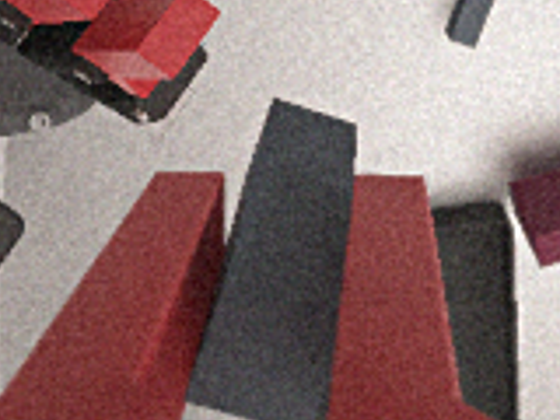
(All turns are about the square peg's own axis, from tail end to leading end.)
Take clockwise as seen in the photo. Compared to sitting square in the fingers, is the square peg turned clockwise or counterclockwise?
Clockwise
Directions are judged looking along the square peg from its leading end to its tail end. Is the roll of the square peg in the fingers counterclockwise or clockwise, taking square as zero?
Counterclockwise
